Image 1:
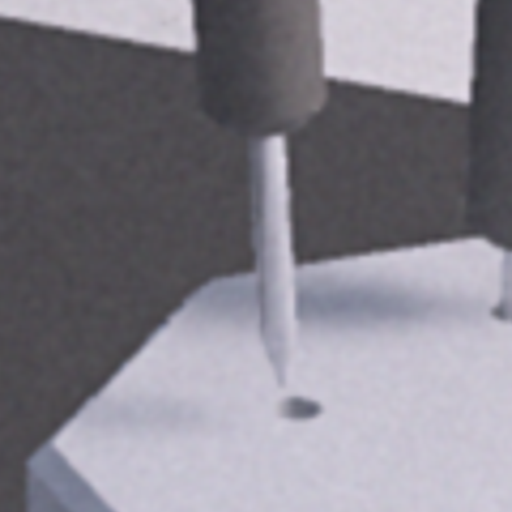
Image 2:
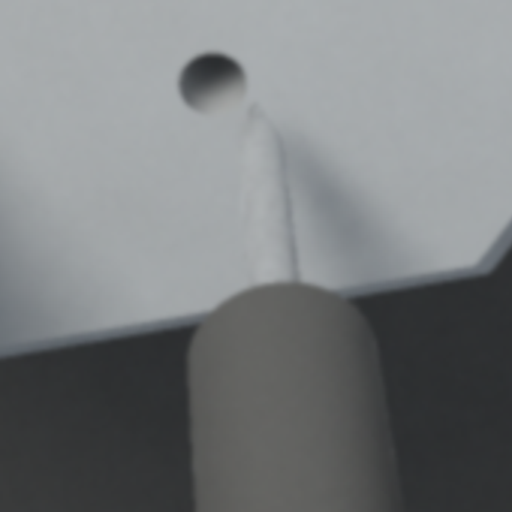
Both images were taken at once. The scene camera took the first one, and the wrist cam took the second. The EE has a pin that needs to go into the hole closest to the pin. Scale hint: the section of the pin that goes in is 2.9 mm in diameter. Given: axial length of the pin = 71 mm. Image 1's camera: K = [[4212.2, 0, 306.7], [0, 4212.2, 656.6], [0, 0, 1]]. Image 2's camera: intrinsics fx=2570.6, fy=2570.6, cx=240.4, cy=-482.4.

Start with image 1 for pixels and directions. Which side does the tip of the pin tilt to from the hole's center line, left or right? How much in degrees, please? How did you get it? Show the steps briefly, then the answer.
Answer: Tip at x=282, y=386
30 mm back along its center line: x=258, y=39
If it were straight, that would be at x=293, y=37
The difference has a component of 35.5 px left
At about 12.84 px/mm, that's 35.5 / 12.84 = 2.8 mm
Its tail end leans asin(2.8 / 30) = 5° that way, so its tip points right
Answer: Right, 5°
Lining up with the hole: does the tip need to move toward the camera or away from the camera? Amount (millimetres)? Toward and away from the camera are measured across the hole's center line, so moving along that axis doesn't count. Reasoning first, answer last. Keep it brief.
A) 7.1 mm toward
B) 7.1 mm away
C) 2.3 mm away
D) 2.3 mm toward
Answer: Image 1: tip at x=282, y=386, hole at x=296, y=408
Image 2: tip at x=254, y=105, hole at x=212, y=84
Let g be the gap along the axis, d the offset away from image 1's camera, and s the offset to the right in image 1
s ≈ -1.2 mm
In image 1 it looks 1.7 mm out along the axis: 0.9 g + 0.43 d = 1.7
In image 2 it looks 2.6 mm across the axis (right is positive): -0.85 d - 0.53 s = 2.6
Solving: g = 3.0 mm, d = -2.3 mm
Answer: C
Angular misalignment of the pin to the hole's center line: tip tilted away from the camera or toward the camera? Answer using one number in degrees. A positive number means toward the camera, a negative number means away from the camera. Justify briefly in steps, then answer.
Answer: If it were straight, the pin would be seen about 65° from end-on
It's seen about 64° from end-on
Its tail end leans 65 - 64 = 1° toward the camera, so its tip points away from the camera
Answer: -1
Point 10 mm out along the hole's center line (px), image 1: x=300, y=296
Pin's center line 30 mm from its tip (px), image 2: x=289, y=424
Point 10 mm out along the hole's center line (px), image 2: x=210, y=163
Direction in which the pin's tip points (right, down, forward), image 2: [-0.05, -0.33, 0.94]
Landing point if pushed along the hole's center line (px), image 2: x=254, y=82
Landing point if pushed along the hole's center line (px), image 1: x=281, y=420
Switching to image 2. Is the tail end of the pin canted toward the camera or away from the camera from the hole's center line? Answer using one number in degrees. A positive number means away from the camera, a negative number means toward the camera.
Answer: 4
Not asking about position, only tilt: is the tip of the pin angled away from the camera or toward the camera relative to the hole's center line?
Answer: Toward
